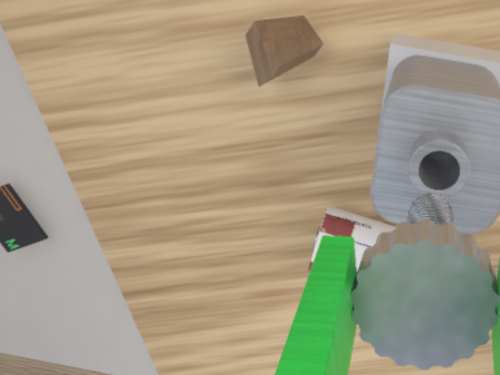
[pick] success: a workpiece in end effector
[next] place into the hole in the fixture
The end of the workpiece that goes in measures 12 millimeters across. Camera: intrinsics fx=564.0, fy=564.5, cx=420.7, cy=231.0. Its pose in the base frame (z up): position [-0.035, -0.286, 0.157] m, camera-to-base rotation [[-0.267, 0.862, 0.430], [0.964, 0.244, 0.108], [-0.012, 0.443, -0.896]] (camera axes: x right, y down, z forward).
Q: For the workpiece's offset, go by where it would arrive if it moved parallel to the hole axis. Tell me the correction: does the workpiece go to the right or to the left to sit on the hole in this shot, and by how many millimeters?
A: To the right, 2.8 millimeters

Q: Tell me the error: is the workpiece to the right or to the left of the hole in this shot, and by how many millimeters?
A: To the left, 2.8 millimeters

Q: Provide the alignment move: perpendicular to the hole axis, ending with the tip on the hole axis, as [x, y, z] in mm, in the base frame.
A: [-5.5, 1.2, 0.0]

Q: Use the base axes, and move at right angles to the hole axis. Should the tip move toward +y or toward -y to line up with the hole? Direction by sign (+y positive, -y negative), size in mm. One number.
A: 1.2

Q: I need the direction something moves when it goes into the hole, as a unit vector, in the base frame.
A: [0.00, 0.00, -1.00]

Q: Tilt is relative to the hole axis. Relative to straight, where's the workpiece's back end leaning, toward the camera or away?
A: It's leaning toward the camera.

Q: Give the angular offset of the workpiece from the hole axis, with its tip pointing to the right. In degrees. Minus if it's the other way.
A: 1

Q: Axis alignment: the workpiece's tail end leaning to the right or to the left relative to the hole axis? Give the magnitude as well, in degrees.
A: 1° left

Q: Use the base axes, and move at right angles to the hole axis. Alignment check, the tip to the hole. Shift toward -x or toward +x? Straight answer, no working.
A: -x

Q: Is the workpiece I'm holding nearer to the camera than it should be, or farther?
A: It's farther than it should be.

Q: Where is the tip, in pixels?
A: (430, 212)

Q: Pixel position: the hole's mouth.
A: (439, 170)

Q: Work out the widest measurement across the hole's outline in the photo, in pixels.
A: 42

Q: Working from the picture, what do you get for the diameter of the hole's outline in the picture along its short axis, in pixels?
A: 39

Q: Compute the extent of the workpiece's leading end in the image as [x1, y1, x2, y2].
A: [409, 192, 451, 231]

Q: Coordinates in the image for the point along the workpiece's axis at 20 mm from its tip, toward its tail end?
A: (428, 243)

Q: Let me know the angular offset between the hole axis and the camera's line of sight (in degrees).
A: 20

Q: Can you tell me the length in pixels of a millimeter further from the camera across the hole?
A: 3.2

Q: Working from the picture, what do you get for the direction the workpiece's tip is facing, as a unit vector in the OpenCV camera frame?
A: [0.04, -0.40, 0.91]

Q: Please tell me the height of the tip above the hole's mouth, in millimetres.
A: 18.8

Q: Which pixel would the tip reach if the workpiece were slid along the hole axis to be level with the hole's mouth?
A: (430, 186)

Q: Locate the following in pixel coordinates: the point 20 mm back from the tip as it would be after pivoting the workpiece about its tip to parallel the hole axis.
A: (430, 246)

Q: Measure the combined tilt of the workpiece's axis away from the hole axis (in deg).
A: 3
